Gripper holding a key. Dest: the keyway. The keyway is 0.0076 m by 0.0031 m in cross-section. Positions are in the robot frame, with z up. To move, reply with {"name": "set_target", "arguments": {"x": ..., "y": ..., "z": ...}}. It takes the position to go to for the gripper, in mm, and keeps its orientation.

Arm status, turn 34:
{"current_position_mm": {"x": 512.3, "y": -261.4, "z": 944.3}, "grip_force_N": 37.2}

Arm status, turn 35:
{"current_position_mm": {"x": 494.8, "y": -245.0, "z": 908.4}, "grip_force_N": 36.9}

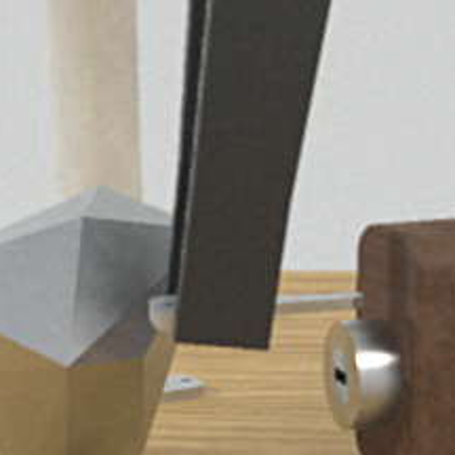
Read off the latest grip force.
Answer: 36.9 N
